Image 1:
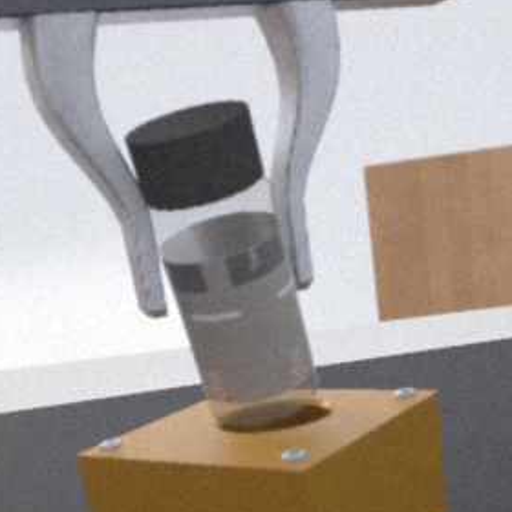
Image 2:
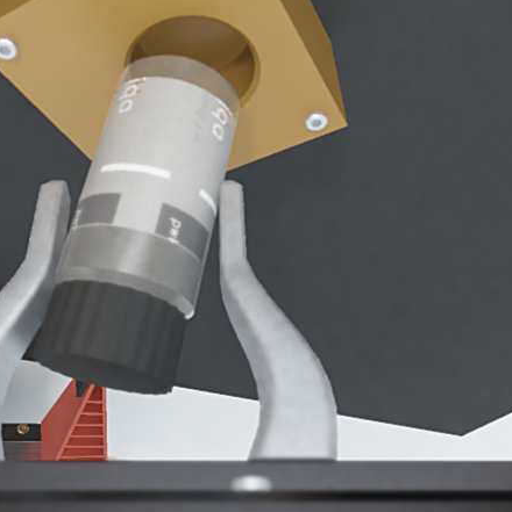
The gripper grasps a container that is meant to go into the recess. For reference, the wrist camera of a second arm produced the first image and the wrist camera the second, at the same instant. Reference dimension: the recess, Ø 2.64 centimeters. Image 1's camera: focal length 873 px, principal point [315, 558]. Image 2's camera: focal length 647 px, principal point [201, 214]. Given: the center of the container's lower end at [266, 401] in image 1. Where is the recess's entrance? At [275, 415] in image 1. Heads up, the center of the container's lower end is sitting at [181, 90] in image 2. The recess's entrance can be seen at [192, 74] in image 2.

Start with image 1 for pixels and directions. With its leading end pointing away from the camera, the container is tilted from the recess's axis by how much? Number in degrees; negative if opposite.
16

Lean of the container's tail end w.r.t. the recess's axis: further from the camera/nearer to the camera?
nearer

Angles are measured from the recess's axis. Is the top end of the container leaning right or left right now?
Left

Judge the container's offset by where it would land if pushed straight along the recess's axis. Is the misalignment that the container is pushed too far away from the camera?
No

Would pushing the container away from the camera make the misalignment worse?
No
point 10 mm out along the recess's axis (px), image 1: [268, 372]
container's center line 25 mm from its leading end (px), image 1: [236, 298]
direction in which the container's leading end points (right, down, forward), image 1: [0.21, 0.75, 0.63]
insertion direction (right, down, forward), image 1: [0.13, 0.91, 0.39]
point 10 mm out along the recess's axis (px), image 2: [191, 106]
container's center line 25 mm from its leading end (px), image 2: [152, 194]
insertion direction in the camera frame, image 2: [0.00, -0.78, 0.62]
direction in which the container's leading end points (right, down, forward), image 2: [0.21, -0.88, 0.44]
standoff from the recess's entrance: 4 mm
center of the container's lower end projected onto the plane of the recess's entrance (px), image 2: [181, 77]
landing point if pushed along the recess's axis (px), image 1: [268, 417]
